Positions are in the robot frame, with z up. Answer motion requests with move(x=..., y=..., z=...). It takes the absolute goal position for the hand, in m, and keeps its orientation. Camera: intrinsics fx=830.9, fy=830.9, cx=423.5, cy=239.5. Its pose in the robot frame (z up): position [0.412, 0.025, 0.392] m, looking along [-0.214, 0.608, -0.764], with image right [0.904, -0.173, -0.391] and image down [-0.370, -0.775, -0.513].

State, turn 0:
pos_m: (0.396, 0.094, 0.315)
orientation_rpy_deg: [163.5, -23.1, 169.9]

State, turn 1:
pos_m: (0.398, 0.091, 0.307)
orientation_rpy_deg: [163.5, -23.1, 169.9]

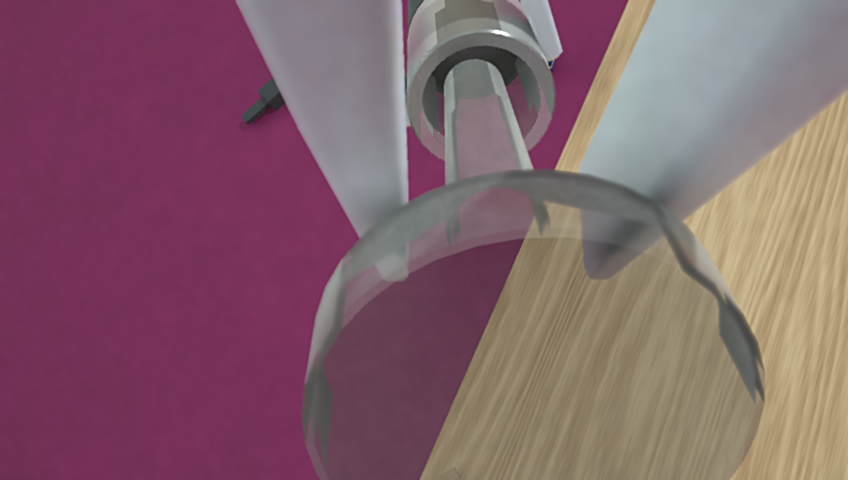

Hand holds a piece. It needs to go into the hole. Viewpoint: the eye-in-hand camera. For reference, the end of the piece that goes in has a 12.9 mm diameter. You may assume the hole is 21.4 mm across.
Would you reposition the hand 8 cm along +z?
move(x=0.398, y=0.091, z=0.387)
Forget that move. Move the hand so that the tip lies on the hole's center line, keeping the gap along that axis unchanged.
move(x=0.398, y=0.089, z=0.303)
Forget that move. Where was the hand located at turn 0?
(0.396, 0.094, 0.315)
